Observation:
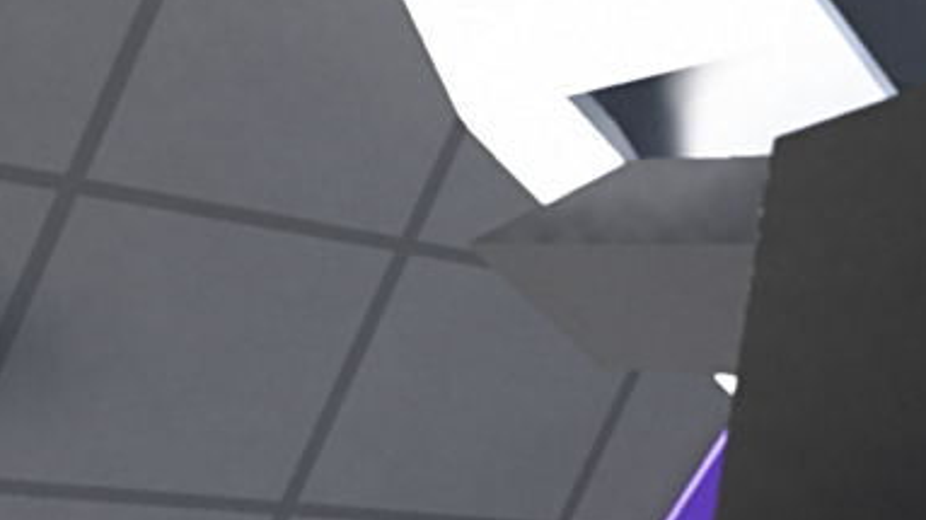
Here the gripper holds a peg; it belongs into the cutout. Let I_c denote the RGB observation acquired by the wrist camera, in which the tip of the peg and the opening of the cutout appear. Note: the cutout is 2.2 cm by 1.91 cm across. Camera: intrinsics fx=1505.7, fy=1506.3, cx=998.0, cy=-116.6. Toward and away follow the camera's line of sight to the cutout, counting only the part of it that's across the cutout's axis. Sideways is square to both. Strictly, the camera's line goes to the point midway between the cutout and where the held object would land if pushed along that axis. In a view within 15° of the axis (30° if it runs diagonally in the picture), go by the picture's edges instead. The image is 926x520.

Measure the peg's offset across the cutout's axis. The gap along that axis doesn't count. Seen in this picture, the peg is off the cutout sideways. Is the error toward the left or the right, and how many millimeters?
Toward the left, 14.4 mm
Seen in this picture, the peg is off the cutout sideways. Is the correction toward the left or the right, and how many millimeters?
Toward the right, 14.4 mm
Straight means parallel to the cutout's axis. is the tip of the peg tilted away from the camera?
yes
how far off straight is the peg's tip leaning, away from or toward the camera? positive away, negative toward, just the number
+7.9°
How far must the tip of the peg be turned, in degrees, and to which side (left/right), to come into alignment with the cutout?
34.1 degrees, right
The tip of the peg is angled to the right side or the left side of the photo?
It is angled to the left side.
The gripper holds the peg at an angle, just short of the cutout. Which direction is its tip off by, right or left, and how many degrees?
Left, 34.1 degrees
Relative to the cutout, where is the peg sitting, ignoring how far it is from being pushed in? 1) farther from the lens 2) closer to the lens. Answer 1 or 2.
2
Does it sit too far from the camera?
No.
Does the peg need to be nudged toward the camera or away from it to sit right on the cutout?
Away from it
